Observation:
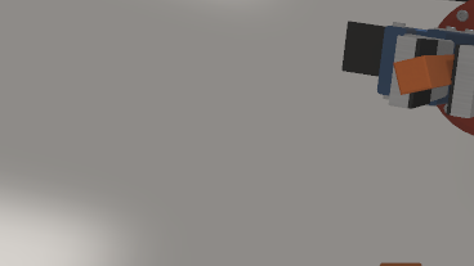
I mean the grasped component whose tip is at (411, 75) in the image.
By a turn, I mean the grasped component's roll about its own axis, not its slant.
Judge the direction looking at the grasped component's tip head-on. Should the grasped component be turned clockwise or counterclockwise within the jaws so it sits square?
Clockwise
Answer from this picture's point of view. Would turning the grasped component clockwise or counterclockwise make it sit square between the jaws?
Clockwise
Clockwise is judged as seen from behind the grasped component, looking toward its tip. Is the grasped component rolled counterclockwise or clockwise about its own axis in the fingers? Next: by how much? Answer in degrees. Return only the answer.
Clockwise, 21°
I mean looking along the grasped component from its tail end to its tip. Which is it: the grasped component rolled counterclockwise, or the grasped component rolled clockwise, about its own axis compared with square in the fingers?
Clockwise
